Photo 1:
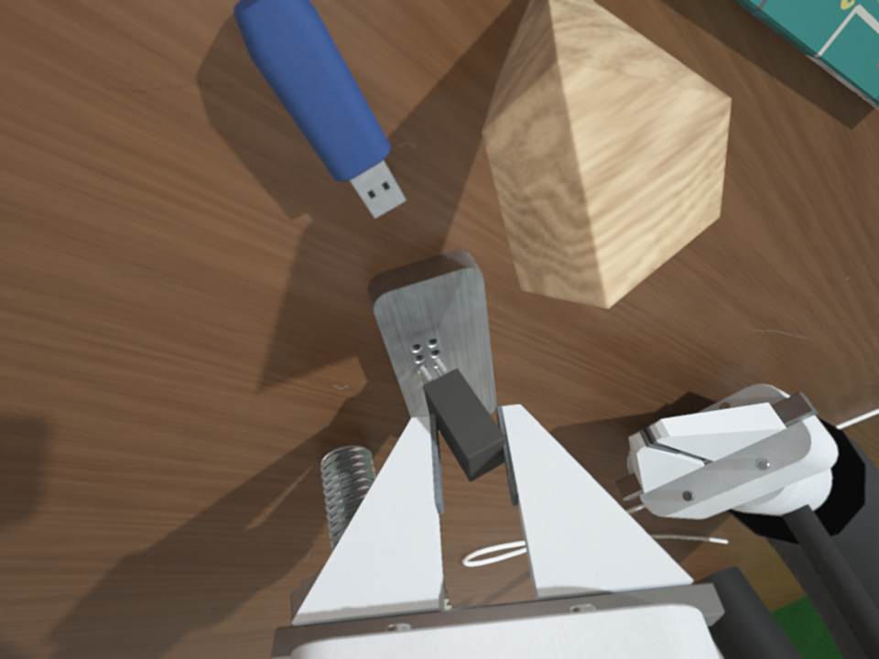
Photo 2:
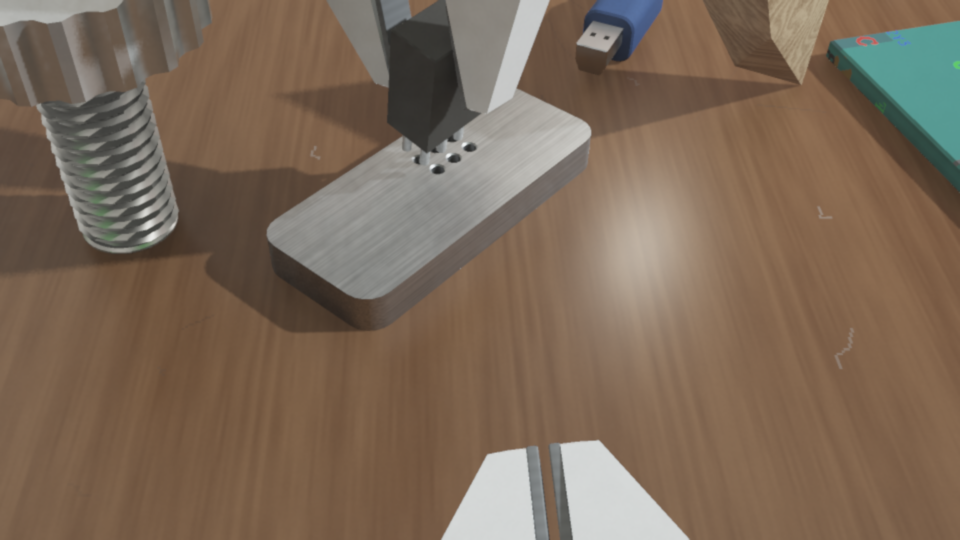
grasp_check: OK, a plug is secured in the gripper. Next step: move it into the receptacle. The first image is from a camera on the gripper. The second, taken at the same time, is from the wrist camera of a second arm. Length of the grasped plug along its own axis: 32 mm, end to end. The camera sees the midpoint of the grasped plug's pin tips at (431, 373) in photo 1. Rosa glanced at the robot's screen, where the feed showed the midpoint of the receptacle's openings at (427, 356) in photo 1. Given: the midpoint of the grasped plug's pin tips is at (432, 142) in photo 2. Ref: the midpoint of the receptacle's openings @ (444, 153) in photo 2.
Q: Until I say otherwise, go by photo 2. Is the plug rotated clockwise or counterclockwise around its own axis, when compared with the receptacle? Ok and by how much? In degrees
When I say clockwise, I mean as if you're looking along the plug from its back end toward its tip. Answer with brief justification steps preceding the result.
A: Across its tip, its midline runs from (421, 133) to (443, 151)
Matched to the receptacle, that would run from (421, 134) to (444, 151)
So it's rolled about 1° clockwise
=> Clockwise, 1 deg
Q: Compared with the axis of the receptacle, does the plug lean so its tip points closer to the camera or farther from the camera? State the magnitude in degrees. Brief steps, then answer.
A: Tip at (432, 142)
30 mm back along its center line: (443, 33)
If it were straight, that would be at (429, 13)
The difference has a component of 16.6 px closer to the camera
At about 2.79 px/mm, that's 16.6 / 2.79 = 5.9 mm
Its back end leans asin(5.9 / 30) = 11° that way, so its tip points farther from the camera
=> Farther, 11 deg
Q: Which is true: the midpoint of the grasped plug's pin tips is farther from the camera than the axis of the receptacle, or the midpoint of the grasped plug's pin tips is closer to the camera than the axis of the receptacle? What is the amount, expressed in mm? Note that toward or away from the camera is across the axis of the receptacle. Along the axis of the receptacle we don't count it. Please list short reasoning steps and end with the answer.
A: Photo 2: tip at (432, 142), receptacle at (444, 153)
Photo 1: tip at (431, 373), receptacle at (427, 356)
Let g be the gap along the axis, d the offset away from photo 2's camera, and s the offset to the right in photo 2
s ≈ -2.6 mm
In photo 2 it looks 2.2 mm out along the axis: 0.79 g + 0.61 d = 2.2
In photo 1 it looks 5.2 mm out along the axis: 0.76 g - 0.51 d - 0.4 s = 5.2
Solving: g = 4.2 mm, d = -1.9 mm
=> Closer, 1.9 mm
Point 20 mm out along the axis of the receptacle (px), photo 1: (446, 408)
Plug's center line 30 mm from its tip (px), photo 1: (483, 454)
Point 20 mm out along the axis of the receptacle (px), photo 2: (444, 72)
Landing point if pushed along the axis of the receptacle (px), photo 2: (432, 158)
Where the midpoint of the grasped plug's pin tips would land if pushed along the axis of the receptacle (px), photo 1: (427, 363)
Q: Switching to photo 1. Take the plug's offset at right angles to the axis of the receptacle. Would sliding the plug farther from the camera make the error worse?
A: Yes
